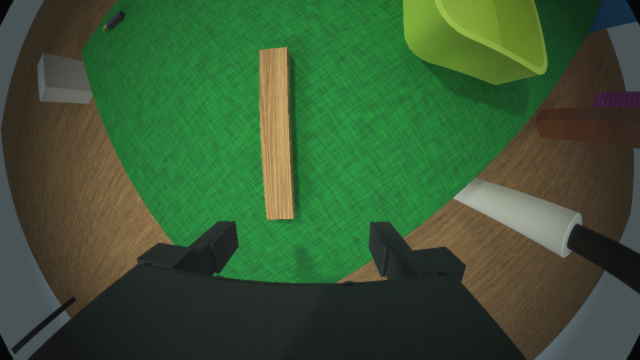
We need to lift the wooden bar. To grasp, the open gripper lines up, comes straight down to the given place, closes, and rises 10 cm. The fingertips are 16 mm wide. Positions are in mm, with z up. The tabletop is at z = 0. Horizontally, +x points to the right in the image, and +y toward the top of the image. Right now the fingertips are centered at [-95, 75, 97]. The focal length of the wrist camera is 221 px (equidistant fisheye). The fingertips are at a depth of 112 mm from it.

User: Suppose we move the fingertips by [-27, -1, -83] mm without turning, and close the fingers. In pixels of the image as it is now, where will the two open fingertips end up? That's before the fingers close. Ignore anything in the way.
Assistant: [242, 196] and [318, 197]

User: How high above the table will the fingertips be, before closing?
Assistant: 14 mm

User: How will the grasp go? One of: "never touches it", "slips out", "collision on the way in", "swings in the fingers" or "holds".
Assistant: holds

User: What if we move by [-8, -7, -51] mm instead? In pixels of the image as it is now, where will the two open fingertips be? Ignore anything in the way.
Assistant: [252, 215] and [344, 215]

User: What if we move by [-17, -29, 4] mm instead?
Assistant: [217, 277] and [336, 284]

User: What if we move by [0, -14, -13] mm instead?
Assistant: [247, 246] and [363, 247]

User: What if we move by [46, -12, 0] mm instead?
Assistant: [322, 255] and [440, 247]
